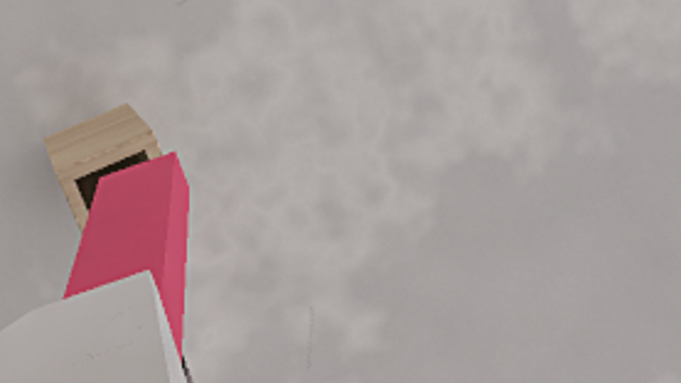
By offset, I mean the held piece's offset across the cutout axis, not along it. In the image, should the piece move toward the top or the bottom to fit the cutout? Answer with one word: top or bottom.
bottom

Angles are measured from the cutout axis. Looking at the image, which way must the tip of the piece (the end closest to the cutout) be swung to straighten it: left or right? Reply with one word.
left

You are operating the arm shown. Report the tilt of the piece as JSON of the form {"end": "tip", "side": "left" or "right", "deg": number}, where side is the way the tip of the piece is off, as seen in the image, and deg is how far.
{"end": "tip", "side": "right", "deg": 10}

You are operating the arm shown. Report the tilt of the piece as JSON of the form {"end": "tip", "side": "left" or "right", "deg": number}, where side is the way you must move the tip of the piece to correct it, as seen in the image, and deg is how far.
{"end": "tip", "side": "left", "deg": 10}

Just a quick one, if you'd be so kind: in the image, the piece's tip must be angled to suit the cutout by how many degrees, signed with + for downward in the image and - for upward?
+4°

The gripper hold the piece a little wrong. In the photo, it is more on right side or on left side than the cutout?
Right side

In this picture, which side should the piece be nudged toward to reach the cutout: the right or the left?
It should be nudged toward the left.
